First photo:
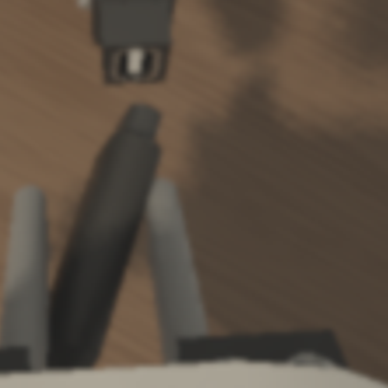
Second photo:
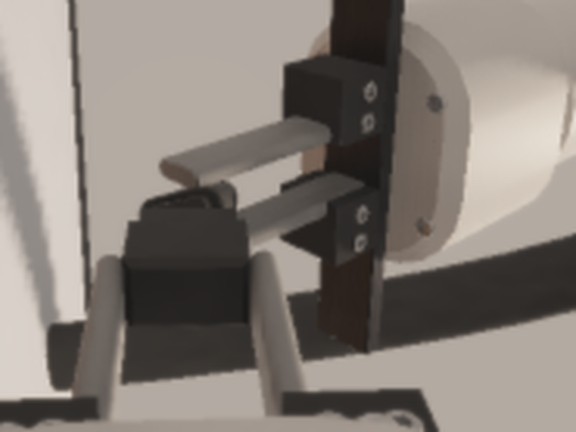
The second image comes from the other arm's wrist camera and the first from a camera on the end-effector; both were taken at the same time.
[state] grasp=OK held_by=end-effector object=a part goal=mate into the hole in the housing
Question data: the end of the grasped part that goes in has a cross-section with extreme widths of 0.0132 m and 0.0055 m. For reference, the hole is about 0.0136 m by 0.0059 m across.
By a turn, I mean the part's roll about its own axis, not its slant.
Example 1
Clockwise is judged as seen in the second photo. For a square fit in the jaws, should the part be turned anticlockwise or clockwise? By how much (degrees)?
clockwise, 14°

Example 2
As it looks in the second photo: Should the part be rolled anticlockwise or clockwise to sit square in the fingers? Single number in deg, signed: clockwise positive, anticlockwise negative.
14
